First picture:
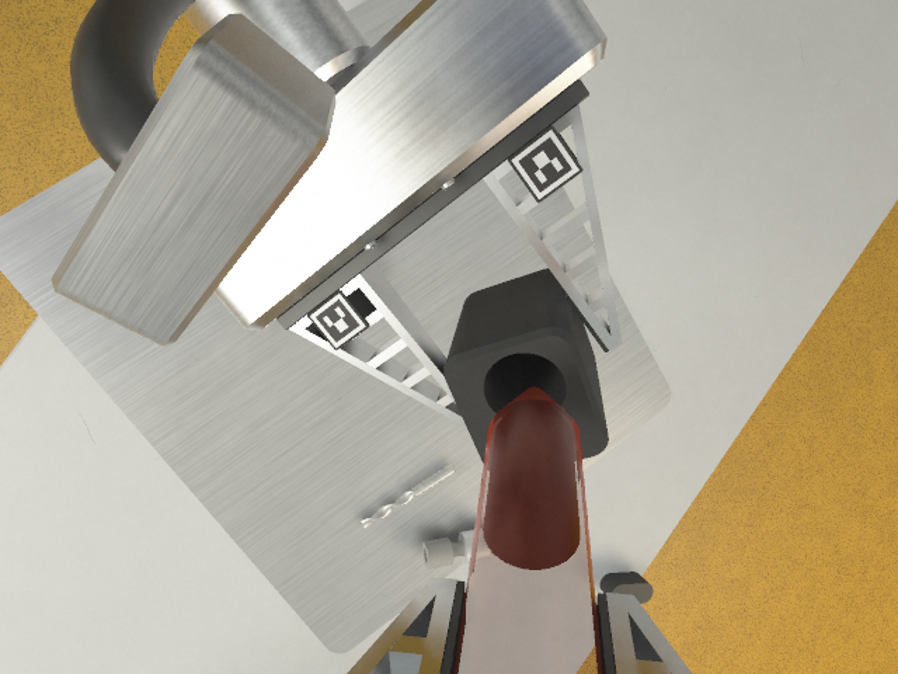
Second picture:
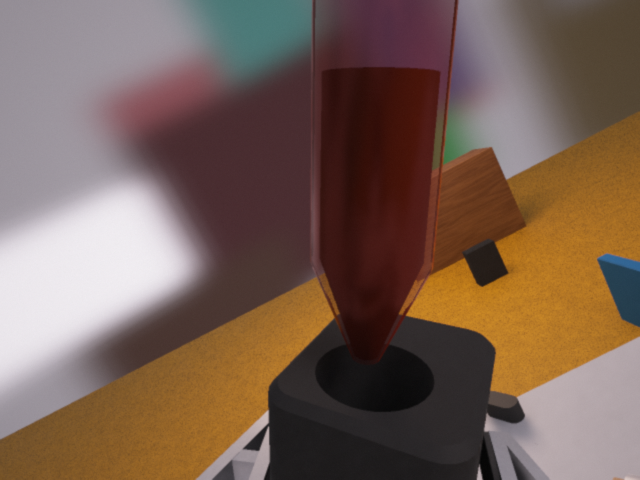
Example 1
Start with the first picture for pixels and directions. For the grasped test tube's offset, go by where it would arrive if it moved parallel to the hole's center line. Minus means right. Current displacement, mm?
-3.1 mm
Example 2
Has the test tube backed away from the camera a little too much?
Yes
